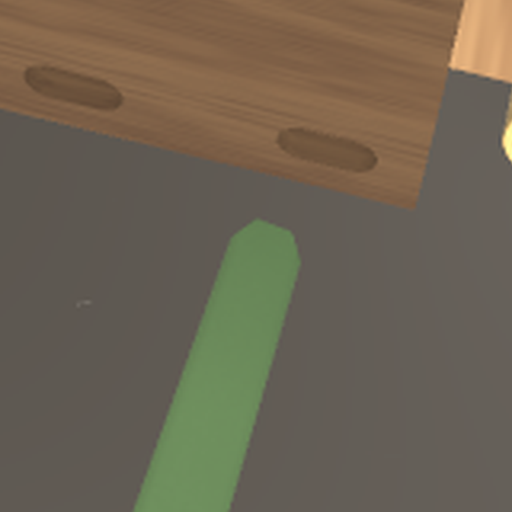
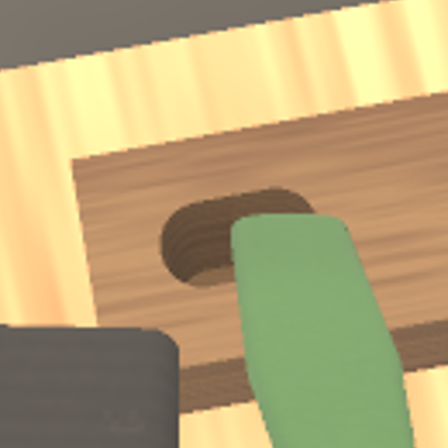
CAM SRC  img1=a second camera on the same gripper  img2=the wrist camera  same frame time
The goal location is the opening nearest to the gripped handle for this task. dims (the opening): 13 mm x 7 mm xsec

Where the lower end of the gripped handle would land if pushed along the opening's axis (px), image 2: [286, 254]
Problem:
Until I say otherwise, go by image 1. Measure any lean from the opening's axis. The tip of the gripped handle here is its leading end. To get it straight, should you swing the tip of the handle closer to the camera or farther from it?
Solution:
closer
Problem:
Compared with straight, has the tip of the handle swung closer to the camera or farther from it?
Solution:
farther
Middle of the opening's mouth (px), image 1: [326, 150]
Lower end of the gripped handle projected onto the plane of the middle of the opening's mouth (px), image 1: [301, 134]
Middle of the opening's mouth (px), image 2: [239, 237]
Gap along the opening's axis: 14 mm
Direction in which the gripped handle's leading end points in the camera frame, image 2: [-0.01, -0.10, 0.99]
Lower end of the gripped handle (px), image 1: [272, 230]
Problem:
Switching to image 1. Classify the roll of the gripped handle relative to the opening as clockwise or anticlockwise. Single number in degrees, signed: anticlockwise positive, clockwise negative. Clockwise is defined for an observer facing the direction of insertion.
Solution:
-10.2
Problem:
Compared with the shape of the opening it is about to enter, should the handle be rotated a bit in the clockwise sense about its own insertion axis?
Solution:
No
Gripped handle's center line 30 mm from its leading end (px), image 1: [211, 419]
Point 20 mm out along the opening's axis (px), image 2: [234, 190]
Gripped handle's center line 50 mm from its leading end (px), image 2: [331, 397]
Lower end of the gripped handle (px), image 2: [286, 224]
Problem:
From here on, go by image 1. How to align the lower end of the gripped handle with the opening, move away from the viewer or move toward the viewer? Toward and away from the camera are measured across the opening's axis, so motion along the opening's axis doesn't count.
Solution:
Away
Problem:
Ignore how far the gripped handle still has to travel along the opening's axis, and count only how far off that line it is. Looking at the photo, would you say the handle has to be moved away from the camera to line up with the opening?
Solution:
Yes
